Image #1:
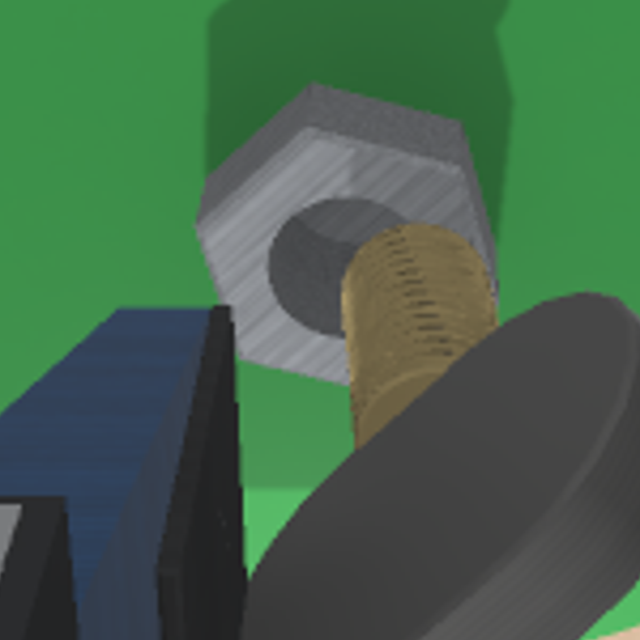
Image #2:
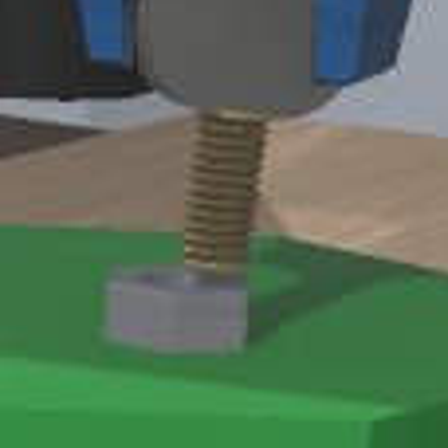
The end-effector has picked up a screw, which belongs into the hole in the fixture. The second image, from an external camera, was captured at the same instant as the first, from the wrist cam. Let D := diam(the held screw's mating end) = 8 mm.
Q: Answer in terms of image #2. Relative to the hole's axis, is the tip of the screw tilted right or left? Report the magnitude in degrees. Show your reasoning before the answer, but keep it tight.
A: Tip at (213, 264)
20 mm back along its center line: (240, 73)
If it were straight, that would be at (224, 72)
The difference has a component of 16.3 px right
At about 9.66 px/mm, that's 16.3 / 9.66 = 1.7 mm
Its tail end leans asin(1.7 / 20) = 5° that way, so its tip points left
Final answer: left, 5°
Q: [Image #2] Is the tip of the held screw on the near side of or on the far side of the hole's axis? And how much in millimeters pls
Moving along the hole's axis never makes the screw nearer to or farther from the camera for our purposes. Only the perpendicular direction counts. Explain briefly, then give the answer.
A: Image #2: tip at (213, 264), hole at (179, 278)
Image #1: tip at (415, 287), hole at (348, 268)
Let g be the gap along the axis, d the offset away from image #2's camera, and s the offset to the right in image #2
s ≈ 3.5 mm
In image #2 it looks 1.7 mm out along the axis: 0.98 g + 0.2 d = 1.7
In image #1 it looks 0.7 mm out along the axis: 0.47 g - 0.82 d - 0.34 s = 0.7
Solving: g = 2.0 mm, d = -1.2 mm
Final answer: near side, 1.2 mm
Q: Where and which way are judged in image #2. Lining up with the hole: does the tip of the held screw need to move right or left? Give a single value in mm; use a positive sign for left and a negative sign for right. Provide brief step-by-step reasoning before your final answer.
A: Tip at (213, 264), hole at (179, 278)
Gap along the axis ≈ 2.0 mm
Pushed straight in, it lands at (212, 282)
Its miss has a component of 32.7 px right
Scale that way ≈ 9.4 px/mm
Offset = 32.7 / 9.4 = 3.5 mm
Final answer: 3.5
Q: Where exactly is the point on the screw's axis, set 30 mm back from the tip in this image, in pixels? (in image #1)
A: (464, 611)
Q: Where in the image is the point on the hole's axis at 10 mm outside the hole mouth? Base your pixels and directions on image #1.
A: (340, 363)
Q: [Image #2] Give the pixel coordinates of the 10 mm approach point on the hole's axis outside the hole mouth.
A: (184, 185)
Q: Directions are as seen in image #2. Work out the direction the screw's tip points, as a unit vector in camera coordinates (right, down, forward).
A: [-0.14, 0.94, 0.30]
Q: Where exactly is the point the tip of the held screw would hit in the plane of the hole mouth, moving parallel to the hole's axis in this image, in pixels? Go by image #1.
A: (416, 269)
